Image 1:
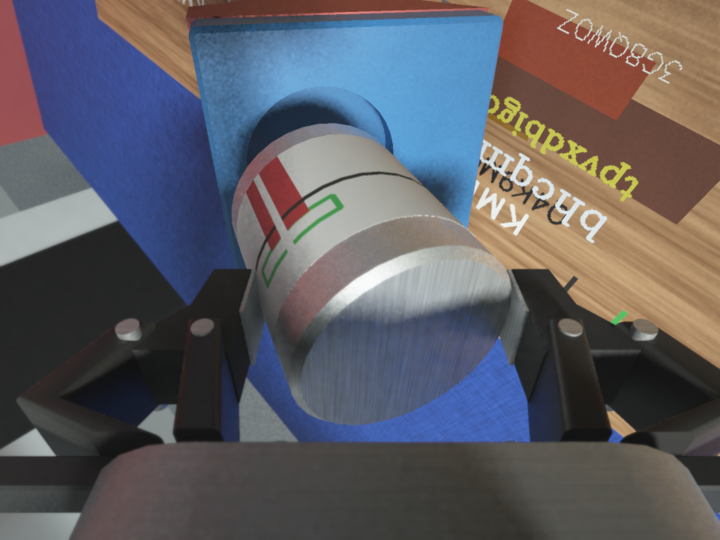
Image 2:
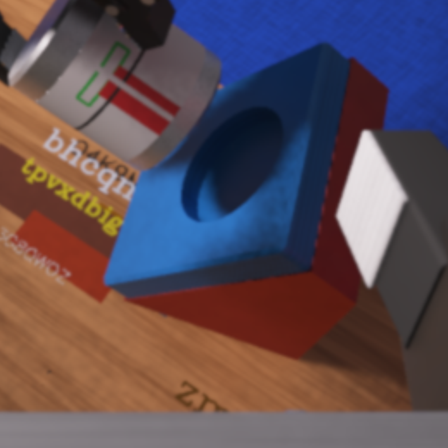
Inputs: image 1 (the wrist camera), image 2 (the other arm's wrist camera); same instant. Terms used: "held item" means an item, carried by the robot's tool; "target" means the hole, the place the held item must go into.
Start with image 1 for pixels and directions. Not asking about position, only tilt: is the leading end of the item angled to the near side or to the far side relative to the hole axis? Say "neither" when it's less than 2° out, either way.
near side

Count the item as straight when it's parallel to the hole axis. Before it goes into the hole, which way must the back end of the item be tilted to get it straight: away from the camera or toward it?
The back end must be tilted 6° toward the camera.
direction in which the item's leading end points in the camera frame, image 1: [-0.39, -0.61, 0.69]

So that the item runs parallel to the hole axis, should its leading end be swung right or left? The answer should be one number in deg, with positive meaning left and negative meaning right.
-6

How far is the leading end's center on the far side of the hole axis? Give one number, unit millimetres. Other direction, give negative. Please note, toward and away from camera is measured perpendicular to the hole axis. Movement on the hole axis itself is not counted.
-5
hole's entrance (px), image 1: [322, 163]
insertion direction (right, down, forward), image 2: [0.78, 0.54, 0.33]
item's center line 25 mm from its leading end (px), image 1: [346, 248]
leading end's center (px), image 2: [178, 115]
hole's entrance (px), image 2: [229, 163]
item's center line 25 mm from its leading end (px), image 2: [129, 80]
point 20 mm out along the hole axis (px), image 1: [333, 185]
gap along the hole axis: 37 mm
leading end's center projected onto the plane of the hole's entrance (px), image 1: [300, 159]
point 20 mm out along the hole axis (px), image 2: [196, 138]
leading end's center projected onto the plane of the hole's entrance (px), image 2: [242, 163]
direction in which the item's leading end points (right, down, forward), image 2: [0.82, 0.54, 0.18]

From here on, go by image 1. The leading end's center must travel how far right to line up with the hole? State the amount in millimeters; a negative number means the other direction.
7

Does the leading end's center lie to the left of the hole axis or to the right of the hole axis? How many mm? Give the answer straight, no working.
7 mm left
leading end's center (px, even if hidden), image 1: [318, 204]

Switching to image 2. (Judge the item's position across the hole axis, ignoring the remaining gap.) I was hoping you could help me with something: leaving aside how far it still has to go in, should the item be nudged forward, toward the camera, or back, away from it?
back

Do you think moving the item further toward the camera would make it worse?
Yes
